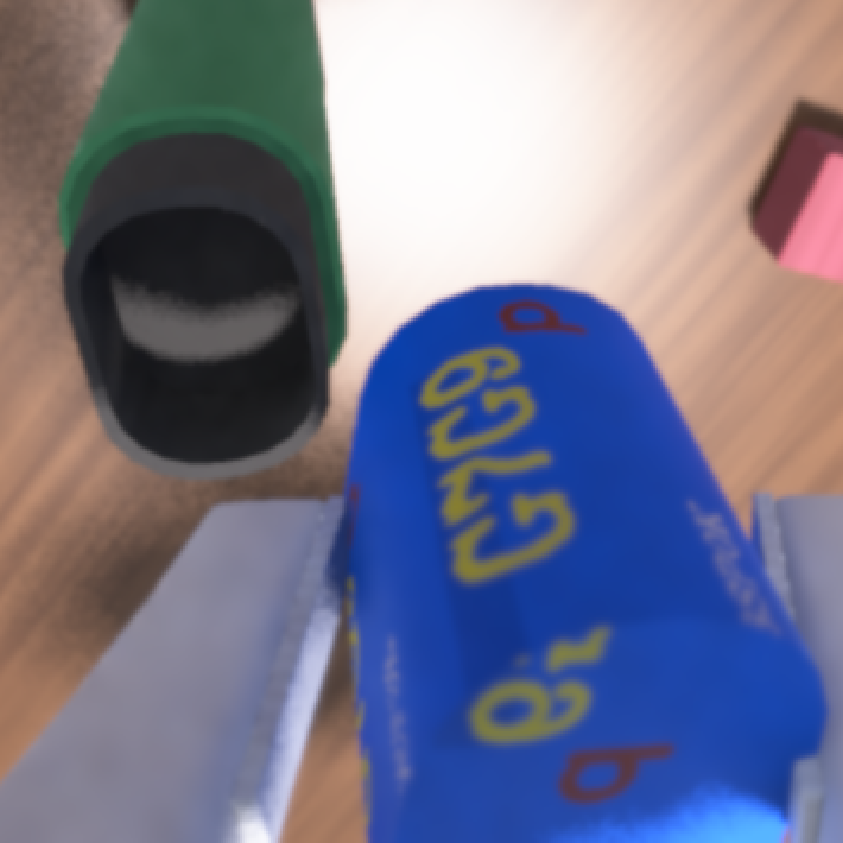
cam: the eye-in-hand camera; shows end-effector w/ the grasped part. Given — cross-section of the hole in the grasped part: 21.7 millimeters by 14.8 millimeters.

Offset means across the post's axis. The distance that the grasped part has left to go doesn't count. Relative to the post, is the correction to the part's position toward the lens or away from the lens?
Toward the lens
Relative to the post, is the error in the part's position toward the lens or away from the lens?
Away from the lens
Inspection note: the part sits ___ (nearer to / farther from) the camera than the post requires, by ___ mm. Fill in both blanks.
Farther from, 6.4 mm
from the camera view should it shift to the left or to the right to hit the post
to the left
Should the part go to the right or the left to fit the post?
It should go to the left.
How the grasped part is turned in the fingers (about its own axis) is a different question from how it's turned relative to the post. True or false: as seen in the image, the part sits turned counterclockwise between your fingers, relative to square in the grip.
False
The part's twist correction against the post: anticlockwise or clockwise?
The twist correction is anticlockwise.
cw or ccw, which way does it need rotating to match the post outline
ccw
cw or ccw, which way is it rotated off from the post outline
cw
